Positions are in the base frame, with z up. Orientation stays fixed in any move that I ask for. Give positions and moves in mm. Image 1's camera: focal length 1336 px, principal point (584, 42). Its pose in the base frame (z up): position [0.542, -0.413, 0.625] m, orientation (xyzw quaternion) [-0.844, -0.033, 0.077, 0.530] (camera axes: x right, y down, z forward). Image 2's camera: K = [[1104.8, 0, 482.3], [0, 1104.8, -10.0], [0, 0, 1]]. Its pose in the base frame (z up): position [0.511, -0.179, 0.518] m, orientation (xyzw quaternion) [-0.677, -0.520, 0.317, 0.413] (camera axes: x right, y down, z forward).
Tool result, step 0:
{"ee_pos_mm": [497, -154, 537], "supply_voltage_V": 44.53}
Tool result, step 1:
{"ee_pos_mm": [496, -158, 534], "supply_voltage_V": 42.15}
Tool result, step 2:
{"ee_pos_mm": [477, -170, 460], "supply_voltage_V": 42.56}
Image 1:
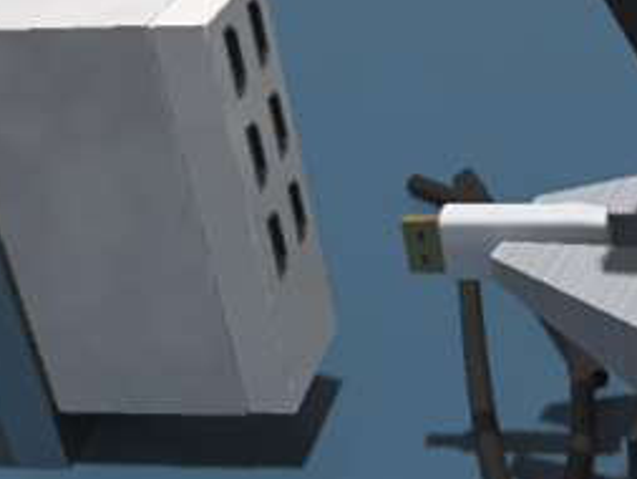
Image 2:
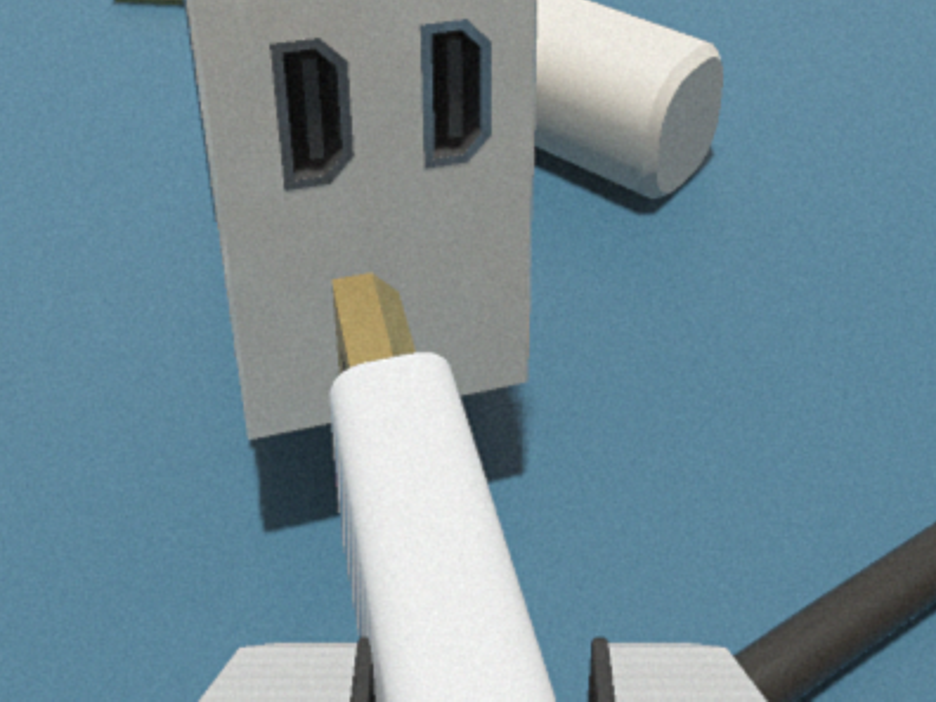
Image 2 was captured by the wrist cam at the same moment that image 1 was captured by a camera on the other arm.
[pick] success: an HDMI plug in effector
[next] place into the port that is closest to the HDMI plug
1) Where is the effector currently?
[477, -170, 460]
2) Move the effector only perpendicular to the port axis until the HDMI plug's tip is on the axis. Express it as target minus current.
[0, 0, 0]
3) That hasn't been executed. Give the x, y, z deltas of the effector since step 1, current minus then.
[-19, -12, -74]
